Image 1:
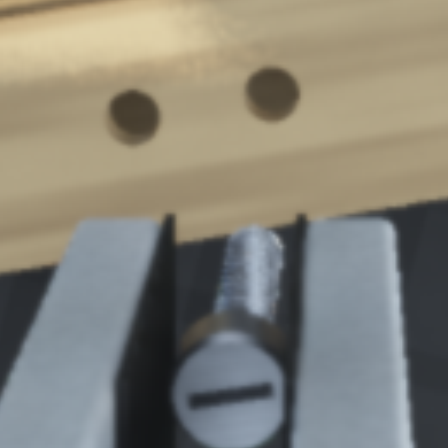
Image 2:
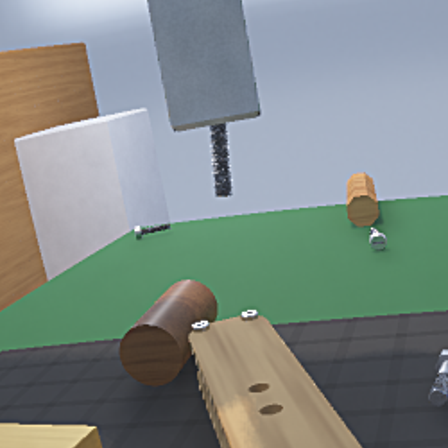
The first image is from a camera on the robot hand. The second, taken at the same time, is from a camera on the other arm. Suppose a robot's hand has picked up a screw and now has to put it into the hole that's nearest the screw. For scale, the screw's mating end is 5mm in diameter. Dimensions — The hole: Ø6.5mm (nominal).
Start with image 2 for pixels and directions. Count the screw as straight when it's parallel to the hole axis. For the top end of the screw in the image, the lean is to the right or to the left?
right

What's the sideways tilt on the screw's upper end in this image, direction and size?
Right, 5.5°
